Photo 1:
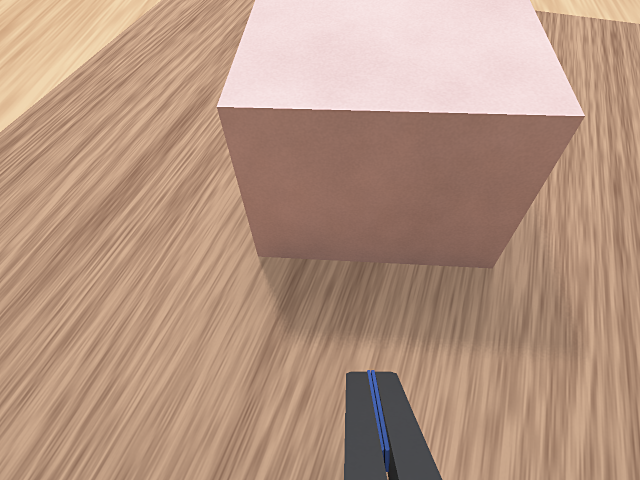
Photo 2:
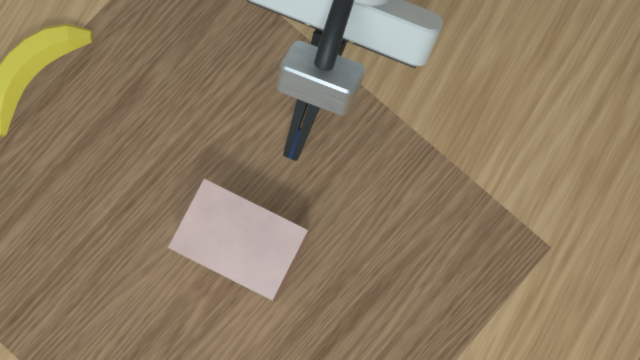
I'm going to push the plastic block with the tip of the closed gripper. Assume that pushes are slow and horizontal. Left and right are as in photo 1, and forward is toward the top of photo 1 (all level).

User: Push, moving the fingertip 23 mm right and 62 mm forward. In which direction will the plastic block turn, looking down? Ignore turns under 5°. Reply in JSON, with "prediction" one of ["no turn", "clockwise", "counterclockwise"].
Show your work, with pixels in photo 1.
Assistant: The push goes from [370, 379] to [425, 198].
In photo 1, it goes mostly up.
The center of mass is at [380, 140]. Projected to the push's height, it's at [377, 164].
The push's line passes right of the center of mass.
Pushing up, right of the center of mass, turns it counterclockwise.
Answer: {"prediction": "counterclockwise"}
